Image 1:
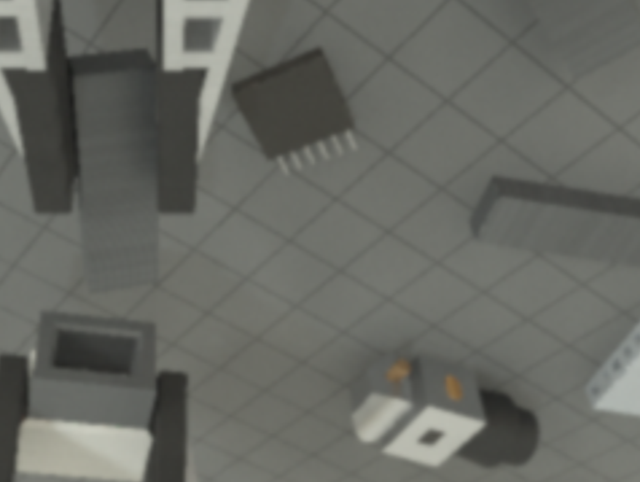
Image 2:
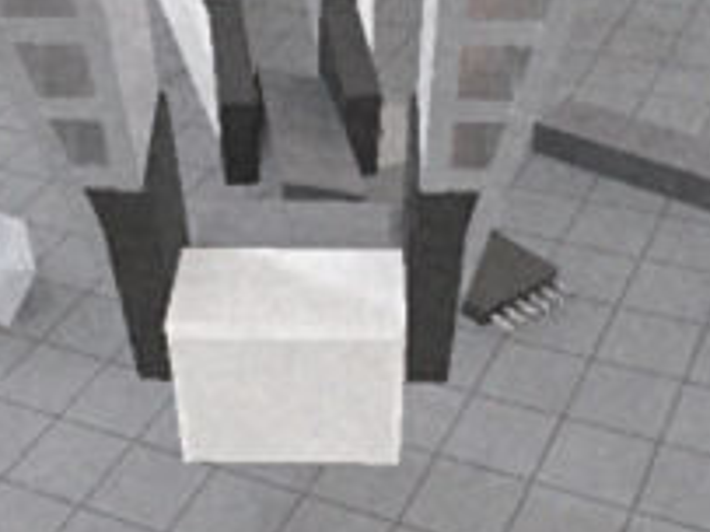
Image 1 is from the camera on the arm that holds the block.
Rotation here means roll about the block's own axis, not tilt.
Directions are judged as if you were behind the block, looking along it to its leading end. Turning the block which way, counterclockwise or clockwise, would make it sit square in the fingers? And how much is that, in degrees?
Clockwise, 13.8°
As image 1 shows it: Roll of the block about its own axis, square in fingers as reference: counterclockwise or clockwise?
Counterclockwise
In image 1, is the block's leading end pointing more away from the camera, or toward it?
Away
